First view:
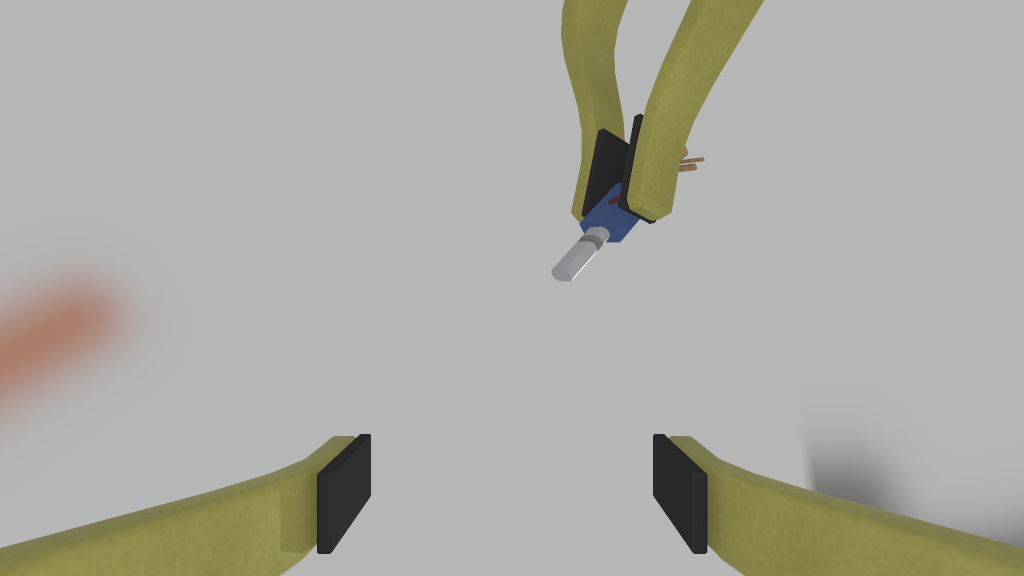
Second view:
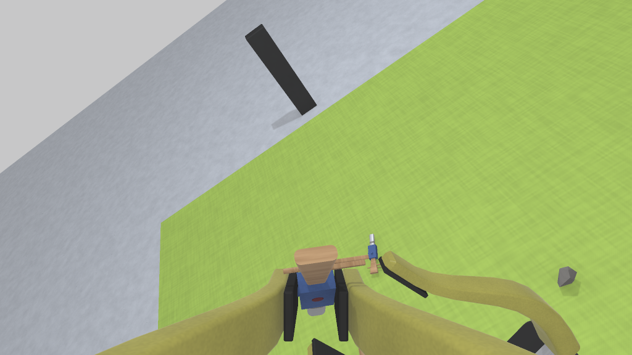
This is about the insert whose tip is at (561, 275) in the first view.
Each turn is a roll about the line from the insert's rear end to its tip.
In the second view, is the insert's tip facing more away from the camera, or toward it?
Away

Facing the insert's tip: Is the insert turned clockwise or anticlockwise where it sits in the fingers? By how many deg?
Clockwise, 8.5 degrees
